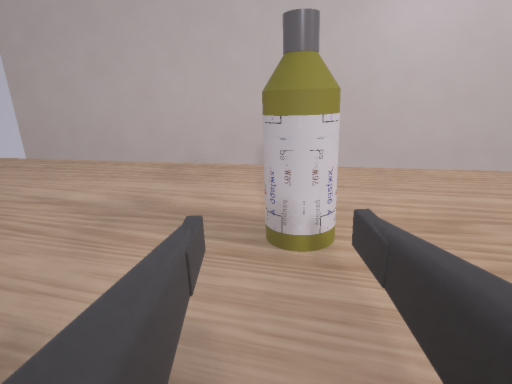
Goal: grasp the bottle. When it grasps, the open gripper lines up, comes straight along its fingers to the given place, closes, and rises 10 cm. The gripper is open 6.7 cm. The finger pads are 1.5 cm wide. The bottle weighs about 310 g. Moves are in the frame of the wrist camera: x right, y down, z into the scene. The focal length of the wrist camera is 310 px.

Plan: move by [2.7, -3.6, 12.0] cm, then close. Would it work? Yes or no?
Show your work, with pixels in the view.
Open fingertips: [260, 171] and [339, 168]
Their height above the table: 6.4 cm
Way in: clear.
The fingers overlap it by 2.3 cm from their tips.
Width at the pads: 5.9 cm
Once gripped, the pads press on it about 15° from head-on.
Weight: about 310 g
Center of mass: [300, 155]
The pads can hold that.
Answer: Yes

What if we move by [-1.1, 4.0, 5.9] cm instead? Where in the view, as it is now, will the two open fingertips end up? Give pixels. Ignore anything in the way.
[203, 283] and [307, 278]

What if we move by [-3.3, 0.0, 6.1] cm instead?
[169, 220] and [273, 216]

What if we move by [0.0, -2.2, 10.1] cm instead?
[225, 188] and [312, 184]

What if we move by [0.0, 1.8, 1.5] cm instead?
[209, 265] and [343, 260]
